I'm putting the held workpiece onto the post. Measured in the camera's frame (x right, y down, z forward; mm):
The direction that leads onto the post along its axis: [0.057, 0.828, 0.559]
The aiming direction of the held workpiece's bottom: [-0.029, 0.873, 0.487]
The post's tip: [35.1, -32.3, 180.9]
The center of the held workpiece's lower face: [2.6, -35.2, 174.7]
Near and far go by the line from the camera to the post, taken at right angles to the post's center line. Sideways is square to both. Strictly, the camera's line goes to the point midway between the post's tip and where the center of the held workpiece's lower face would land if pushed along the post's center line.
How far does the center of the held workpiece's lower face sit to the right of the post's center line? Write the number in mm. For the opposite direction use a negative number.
-31.7
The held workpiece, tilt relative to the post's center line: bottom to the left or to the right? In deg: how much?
left, 4.5°
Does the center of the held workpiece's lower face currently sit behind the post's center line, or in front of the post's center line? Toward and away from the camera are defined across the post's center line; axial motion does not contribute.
in front
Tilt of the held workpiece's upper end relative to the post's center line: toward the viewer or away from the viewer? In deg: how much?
away, 5.3°
